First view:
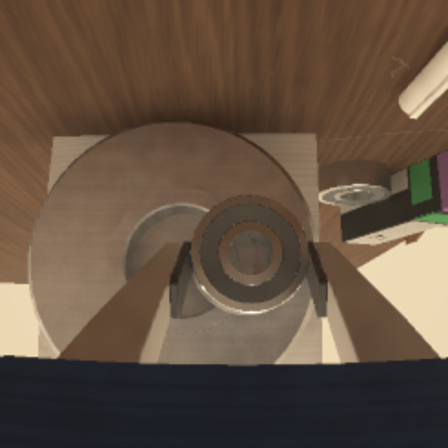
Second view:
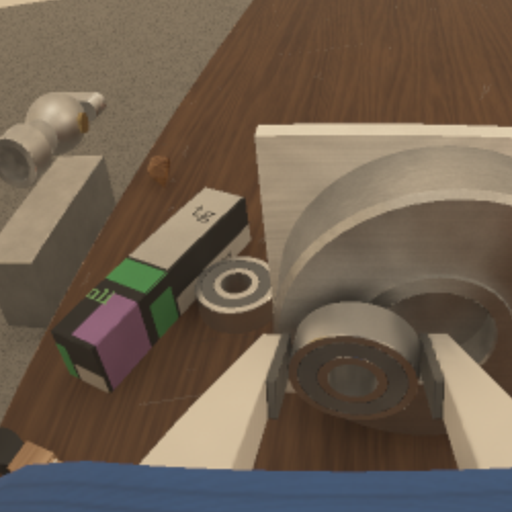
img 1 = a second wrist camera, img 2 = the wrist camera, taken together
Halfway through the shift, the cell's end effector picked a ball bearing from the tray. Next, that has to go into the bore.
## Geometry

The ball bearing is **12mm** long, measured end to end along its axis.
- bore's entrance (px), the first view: [180, 259]

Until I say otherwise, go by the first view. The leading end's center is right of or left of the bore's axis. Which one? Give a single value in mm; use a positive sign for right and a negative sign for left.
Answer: 21.1

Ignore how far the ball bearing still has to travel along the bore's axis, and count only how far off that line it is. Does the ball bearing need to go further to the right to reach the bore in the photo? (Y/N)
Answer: N
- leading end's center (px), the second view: [357, 348]

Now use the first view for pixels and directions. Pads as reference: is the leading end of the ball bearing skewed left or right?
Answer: left
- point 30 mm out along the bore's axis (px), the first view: [166, 242]
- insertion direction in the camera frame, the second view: [-0.01, -0.66, 0.75]
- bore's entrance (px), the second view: [432, 341]

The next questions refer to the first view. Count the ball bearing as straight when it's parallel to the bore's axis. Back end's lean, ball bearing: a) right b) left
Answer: a

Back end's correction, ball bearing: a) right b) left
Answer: b
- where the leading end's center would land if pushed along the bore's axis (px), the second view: [357, 342]
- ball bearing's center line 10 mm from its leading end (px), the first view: [250, 253]
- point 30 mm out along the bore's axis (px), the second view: [442, 428]
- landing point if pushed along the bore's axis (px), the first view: [246, 260]

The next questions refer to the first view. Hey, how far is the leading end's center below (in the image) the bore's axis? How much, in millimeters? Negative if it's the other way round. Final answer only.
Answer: 0.0
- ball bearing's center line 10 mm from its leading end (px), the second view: [353, 375]
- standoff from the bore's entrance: 2.3 mm
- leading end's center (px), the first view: [246, 259]

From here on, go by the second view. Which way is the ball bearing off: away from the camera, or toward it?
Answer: toward

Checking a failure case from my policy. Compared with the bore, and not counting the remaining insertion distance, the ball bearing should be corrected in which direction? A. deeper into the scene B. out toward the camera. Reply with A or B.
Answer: A
